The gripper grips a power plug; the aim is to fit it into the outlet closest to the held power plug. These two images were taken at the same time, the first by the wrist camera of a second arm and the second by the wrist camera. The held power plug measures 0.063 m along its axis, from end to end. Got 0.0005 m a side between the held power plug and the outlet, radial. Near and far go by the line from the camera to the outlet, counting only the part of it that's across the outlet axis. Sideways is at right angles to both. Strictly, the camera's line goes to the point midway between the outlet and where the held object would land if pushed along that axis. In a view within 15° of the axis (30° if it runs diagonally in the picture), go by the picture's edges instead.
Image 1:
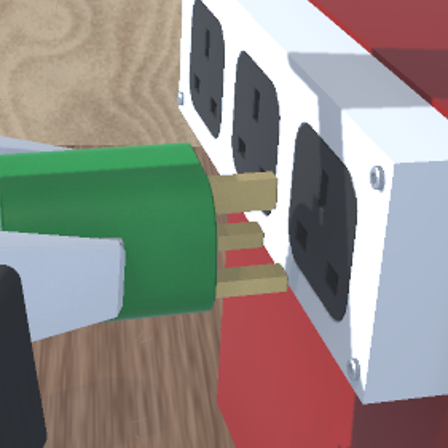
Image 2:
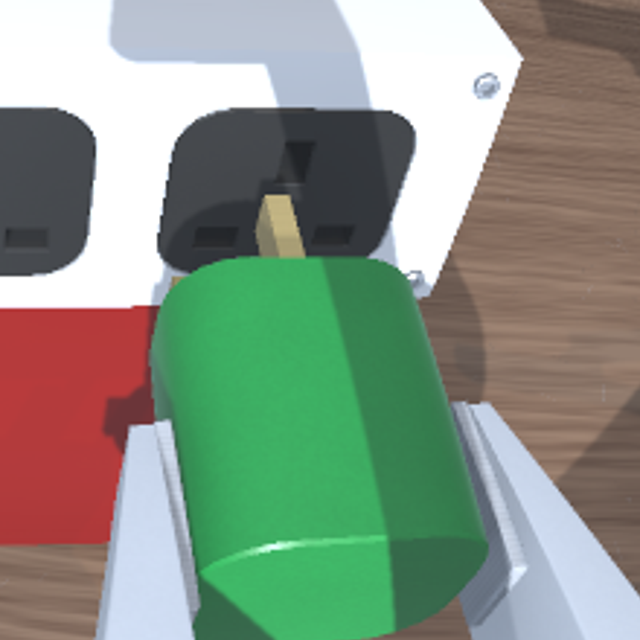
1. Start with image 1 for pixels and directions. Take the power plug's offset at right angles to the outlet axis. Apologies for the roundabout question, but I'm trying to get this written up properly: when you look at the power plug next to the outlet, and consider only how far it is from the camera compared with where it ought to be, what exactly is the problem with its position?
It's too far from the camera

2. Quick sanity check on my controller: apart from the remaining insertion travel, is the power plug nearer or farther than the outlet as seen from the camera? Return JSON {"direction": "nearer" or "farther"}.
{"direction": "farther"}

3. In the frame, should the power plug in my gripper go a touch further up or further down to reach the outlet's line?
down

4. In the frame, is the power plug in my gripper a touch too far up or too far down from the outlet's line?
up

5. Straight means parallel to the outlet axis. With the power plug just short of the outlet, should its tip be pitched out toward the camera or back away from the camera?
Back away from the camera

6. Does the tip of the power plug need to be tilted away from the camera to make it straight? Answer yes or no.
yes

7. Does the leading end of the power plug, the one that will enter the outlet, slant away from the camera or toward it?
toward
